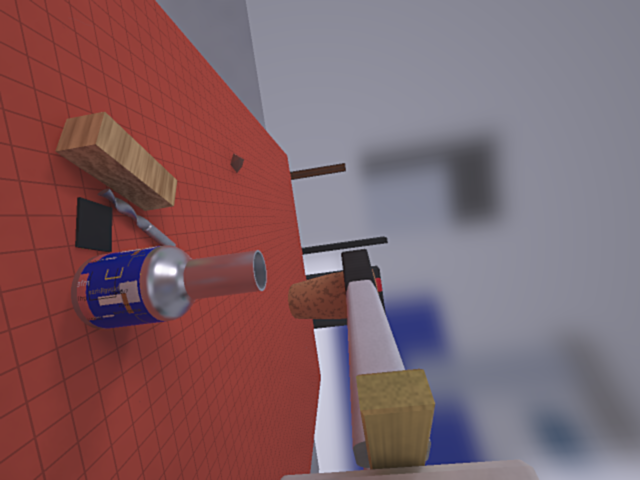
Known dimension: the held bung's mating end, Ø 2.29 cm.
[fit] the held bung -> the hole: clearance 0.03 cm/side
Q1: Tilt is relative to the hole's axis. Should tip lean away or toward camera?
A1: toward
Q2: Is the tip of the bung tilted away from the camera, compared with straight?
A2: Yes
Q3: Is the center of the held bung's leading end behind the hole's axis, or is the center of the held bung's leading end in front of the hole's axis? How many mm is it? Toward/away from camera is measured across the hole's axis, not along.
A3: in front, 22.7 mm
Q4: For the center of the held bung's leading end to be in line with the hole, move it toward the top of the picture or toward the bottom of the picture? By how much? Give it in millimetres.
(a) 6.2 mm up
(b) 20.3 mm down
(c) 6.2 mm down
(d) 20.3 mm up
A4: d
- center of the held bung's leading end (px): [295, 301]
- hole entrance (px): [260, 270]
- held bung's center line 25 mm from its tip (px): [340, 295]
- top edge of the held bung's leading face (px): [293, 284]
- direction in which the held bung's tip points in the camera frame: [-0.94, 0.19, 0.30]
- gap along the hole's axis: 24.9 mm
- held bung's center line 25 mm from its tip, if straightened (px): [341, 295]
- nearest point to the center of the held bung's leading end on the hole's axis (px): [298, 265]
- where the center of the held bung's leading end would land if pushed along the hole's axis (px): [250, 306]
